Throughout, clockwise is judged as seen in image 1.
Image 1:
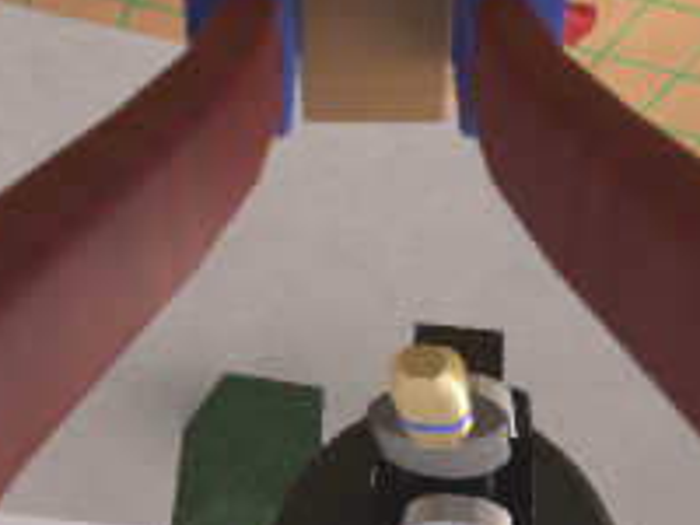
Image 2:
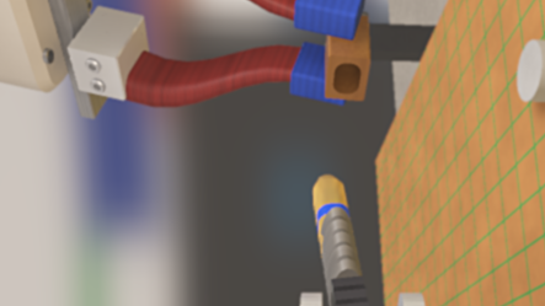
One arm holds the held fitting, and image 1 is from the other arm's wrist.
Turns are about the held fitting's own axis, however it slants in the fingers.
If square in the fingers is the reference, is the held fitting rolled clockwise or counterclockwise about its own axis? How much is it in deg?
0 degrees
